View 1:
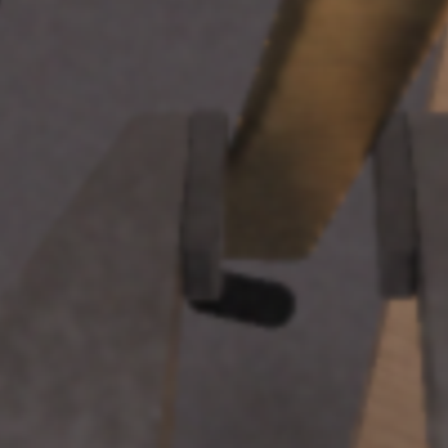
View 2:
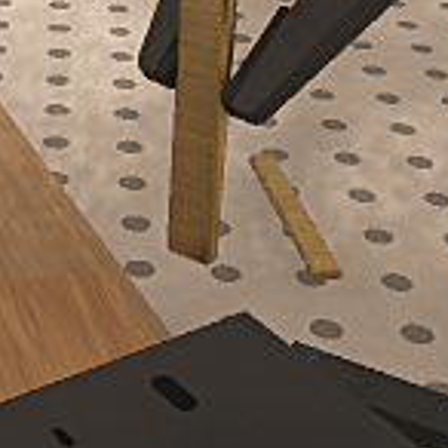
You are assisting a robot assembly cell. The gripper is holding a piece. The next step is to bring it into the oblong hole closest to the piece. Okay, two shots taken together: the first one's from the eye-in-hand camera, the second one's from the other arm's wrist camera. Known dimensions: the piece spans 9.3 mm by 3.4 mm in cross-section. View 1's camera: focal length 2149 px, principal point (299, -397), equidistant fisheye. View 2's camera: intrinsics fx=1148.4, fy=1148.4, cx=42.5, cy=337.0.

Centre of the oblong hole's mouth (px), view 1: (239, 297)
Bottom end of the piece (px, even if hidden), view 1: (256, 241)
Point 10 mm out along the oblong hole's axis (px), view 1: (236, 271)
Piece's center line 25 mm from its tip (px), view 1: (292, 163)
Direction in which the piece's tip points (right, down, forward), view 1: [-0.12, 0.49, 0.86]
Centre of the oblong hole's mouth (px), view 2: (174, 392)
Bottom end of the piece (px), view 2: (191, 255)
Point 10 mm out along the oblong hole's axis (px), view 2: (181, 347)
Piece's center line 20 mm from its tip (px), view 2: (199, 138)
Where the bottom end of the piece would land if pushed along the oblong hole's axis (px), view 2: (171, 382)
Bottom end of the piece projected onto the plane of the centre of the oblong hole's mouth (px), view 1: (261, 316)

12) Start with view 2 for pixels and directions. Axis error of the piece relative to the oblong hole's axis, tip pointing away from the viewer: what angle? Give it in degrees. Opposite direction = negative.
-5.9

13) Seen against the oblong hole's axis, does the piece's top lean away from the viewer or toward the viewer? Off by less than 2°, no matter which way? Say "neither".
Away

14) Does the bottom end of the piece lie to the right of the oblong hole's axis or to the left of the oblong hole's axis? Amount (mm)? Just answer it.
Left, 1 mm

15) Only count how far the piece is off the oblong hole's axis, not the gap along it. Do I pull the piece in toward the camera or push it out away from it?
Pull it in toward the camera, 3 mm.

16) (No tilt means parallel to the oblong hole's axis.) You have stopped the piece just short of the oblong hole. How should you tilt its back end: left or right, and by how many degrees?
Right, 4.3°

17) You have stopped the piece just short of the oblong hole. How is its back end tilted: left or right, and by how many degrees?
Left, 4.3°

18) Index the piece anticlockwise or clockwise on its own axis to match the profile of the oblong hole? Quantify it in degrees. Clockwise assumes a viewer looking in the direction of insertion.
Clockwise, 12.7°
